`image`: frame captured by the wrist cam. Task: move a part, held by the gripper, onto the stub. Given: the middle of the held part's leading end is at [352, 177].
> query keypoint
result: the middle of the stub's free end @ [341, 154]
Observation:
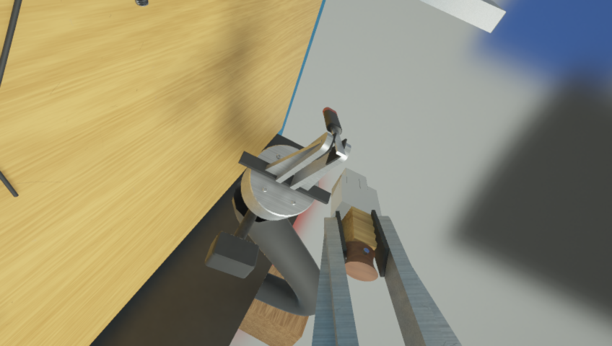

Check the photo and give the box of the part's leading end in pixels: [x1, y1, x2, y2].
[339, 167, 366, 186]
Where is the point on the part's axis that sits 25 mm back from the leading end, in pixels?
[355, 203]
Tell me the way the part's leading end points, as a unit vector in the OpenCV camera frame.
[0.10, -0.49, 0.86]
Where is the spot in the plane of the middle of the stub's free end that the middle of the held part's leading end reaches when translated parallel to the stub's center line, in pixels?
[344, 150]
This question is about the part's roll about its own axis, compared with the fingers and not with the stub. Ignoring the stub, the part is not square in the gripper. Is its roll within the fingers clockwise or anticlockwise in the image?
Clockwise
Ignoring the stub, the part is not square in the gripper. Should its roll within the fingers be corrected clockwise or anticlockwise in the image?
Anticlockwise
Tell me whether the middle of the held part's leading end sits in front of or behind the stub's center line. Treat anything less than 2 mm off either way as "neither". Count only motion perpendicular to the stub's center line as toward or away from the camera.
in front
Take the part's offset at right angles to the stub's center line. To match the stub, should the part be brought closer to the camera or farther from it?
Farther
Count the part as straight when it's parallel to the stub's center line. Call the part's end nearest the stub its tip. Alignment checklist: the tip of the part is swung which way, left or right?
right
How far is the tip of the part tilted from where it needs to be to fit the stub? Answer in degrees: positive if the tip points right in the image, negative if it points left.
+6°
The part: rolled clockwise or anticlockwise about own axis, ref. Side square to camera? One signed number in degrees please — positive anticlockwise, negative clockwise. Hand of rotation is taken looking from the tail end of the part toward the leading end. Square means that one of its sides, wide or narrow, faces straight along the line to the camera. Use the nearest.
-34
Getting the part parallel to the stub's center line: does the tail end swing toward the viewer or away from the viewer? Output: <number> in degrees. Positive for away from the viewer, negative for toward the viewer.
3
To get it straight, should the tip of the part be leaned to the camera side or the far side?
Lean it 3° to the camera side.
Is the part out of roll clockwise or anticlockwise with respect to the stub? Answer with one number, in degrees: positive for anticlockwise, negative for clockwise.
5
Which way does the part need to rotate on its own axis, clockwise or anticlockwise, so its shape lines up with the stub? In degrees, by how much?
clockwise, 5°
